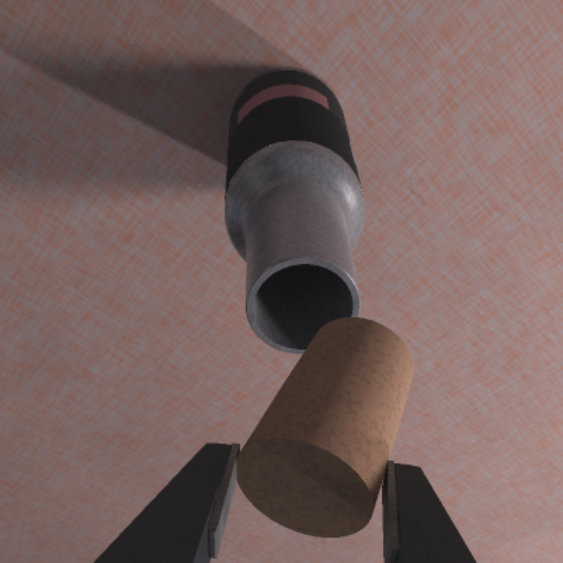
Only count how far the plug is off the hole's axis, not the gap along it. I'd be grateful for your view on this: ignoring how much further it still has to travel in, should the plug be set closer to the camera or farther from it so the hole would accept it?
farther
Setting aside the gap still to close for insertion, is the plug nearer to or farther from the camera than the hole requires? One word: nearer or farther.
nearer
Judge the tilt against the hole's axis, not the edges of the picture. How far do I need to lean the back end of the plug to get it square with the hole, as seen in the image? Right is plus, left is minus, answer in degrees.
22°
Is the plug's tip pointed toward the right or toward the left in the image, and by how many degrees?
Toward the right, 22°
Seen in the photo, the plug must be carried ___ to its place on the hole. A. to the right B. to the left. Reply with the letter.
B
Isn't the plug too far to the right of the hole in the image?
Yes
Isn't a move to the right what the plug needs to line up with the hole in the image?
No
